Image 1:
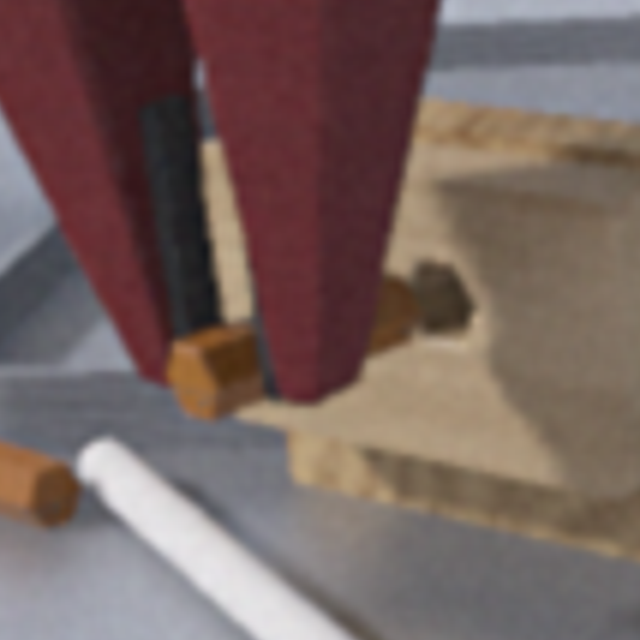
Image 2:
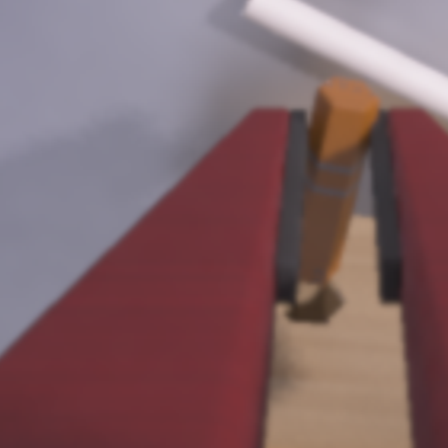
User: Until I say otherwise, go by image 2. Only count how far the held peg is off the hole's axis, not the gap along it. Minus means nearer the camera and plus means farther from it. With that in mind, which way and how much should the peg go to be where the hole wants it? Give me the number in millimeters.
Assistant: +2 mm
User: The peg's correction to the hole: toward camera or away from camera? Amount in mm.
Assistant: Away from camera, 2 mm.
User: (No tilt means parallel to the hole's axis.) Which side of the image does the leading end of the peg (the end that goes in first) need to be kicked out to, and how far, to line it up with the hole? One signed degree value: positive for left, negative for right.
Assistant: -7°
